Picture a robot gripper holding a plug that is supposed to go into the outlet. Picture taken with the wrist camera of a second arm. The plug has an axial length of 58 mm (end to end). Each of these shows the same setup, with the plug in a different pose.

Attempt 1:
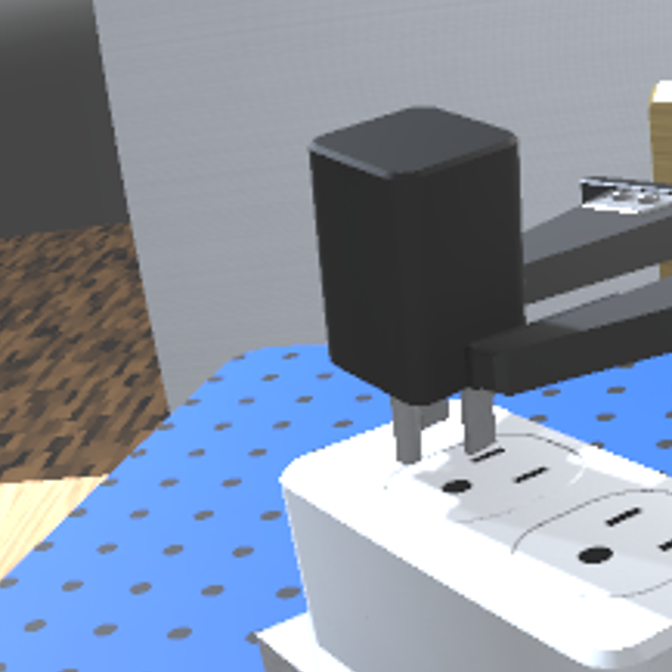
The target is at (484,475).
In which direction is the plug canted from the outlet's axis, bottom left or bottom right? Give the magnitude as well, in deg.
left, 4°
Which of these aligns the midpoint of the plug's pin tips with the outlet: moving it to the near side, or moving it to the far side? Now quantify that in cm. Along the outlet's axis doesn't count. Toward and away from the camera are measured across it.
near side, 1.0 cm
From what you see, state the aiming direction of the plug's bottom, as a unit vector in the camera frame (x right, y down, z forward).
[0.00, 0.91, 0.41]
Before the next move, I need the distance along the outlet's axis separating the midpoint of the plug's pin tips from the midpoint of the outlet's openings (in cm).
0.2 cm

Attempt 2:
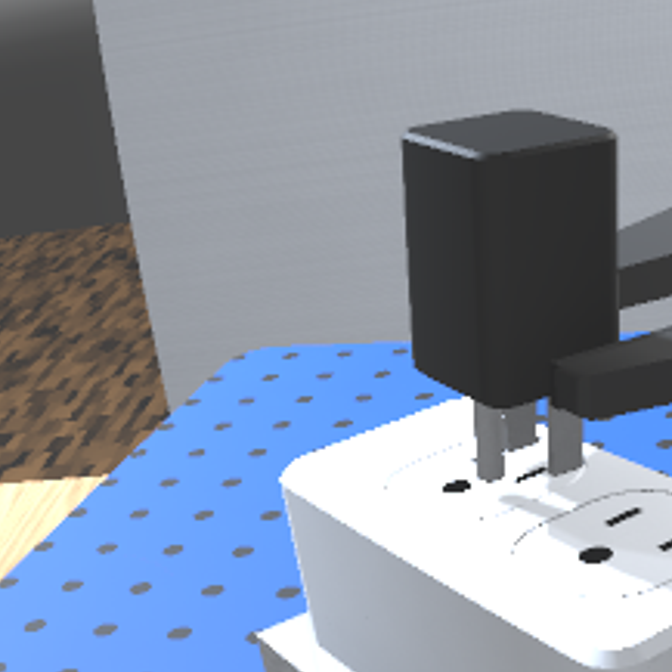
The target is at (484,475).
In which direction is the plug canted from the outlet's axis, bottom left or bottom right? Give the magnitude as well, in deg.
left, 5°
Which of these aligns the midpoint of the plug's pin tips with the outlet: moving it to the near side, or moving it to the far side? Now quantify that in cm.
far side, 0.4 cm
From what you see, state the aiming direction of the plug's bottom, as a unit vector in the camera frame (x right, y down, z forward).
[0.00, 0.96, 0.30]
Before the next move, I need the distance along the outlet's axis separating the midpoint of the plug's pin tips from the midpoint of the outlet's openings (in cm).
0.2 cm

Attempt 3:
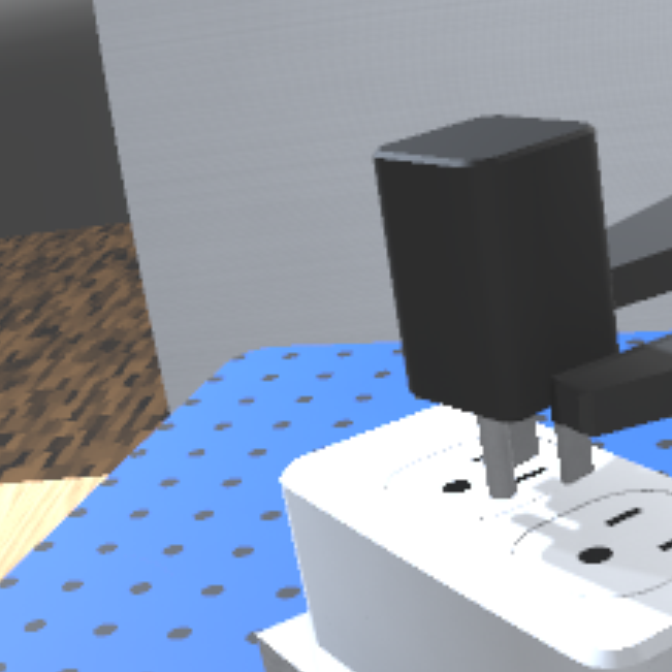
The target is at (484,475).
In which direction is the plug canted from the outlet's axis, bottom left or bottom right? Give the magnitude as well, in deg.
0°
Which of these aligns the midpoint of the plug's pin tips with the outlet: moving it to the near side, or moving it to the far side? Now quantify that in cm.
far side, 1.1 cm
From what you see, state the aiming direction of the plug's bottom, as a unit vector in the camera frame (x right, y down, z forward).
[0.09, 0.95, 0.30]
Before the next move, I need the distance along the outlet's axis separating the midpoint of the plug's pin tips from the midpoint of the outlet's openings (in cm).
0.3 cm

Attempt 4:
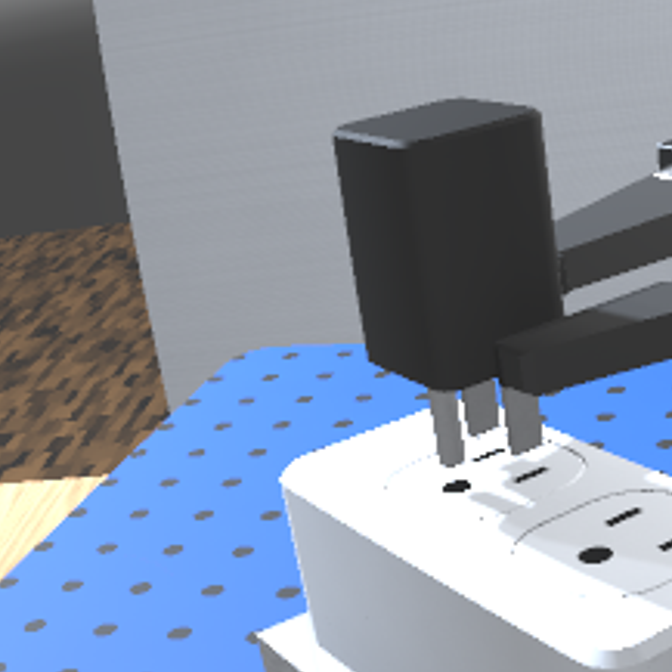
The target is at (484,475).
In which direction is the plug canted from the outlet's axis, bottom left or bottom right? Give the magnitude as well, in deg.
0°
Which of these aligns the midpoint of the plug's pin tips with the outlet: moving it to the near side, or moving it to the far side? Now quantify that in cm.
0.0 cm
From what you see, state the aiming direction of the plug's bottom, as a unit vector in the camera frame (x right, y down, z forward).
[0.09, 0.95, 0.30]
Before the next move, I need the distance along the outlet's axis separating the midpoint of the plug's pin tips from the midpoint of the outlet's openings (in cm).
0.4 cm

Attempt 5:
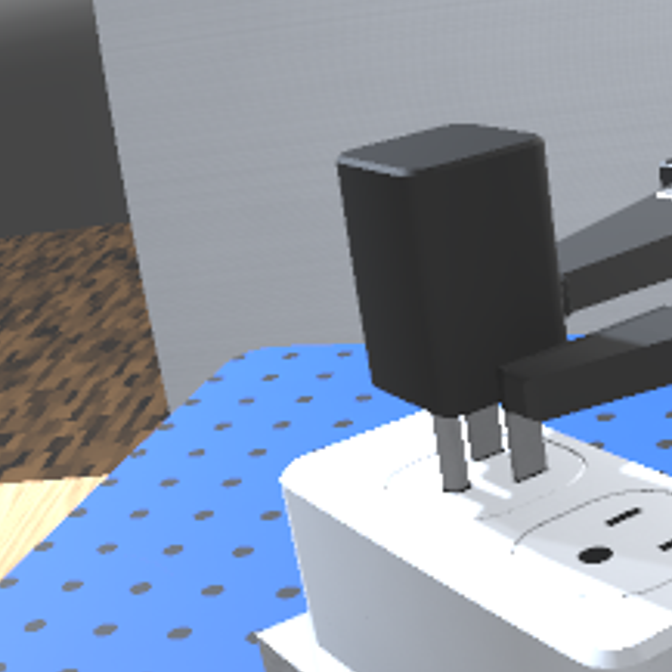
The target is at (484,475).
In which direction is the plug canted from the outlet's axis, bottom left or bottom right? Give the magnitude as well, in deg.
0°
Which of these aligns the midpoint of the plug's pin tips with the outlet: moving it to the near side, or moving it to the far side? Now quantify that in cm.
0.0 cm
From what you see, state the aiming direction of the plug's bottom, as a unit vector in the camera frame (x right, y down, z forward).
[0.09, 0.95, 0.30]
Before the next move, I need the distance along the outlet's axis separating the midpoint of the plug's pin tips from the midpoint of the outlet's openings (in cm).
0.0 cm

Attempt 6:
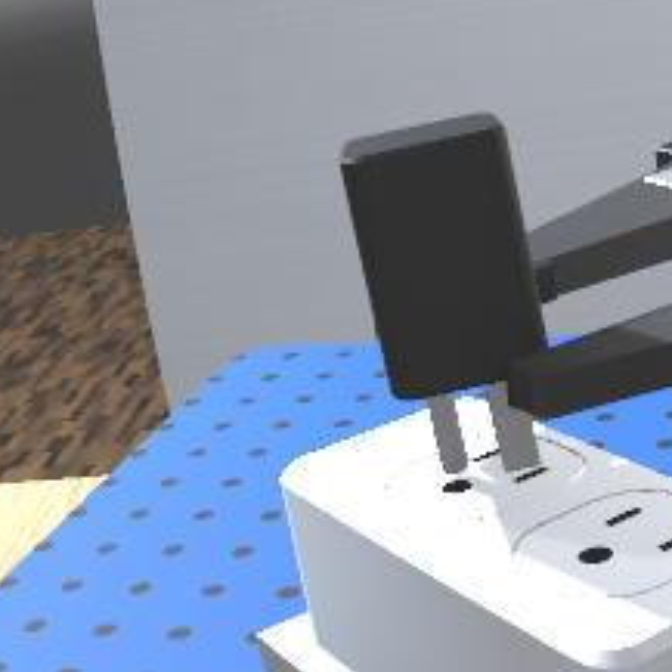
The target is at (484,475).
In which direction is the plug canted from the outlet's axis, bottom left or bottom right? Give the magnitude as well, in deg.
right, 4°
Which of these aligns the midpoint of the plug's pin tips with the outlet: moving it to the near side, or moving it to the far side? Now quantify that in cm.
near side, 0.1 cm
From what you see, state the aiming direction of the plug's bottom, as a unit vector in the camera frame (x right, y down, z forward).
[0.17, 0.96, 0.24]
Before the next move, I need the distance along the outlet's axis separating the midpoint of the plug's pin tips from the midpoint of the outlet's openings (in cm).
0.2 cm

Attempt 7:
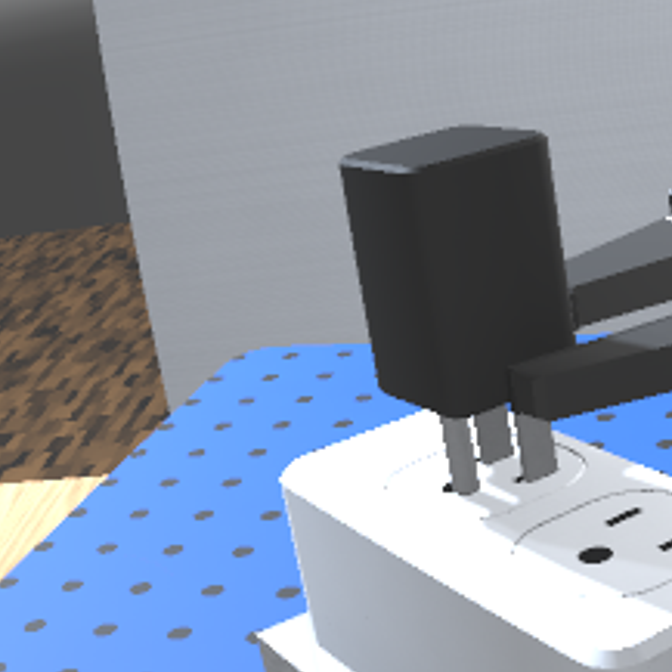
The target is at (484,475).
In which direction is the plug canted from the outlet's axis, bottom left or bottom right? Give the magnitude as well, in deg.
right, 1°
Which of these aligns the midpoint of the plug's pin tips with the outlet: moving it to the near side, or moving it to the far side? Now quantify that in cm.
far side, 0.3 cm
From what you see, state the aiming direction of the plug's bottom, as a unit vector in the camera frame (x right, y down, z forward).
[0.12, 0.96, 0.27]
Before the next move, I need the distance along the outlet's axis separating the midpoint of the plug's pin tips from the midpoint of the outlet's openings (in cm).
0.0 cm

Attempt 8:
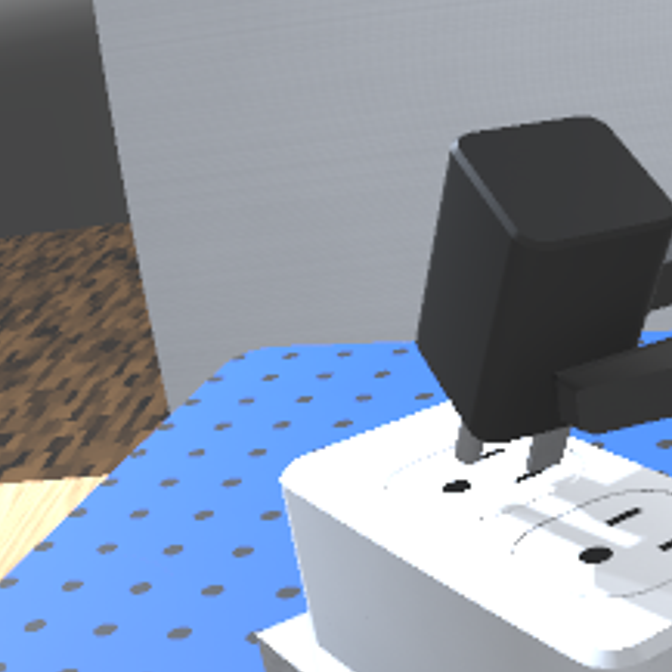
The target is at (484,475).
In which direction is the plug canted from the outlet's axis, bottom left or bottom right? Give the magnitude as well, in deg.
left, 15°
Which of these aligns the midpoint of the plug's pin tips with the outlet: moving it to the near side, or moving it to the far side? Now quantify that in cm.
far side, 0.4 cm
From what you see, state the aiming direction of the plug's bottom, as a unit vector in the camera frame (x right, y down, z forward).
[-0.24, 0.75, 0.62]
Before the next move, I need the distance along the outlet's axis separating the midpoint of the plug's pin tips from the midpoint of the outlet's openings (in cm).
0.6 cm
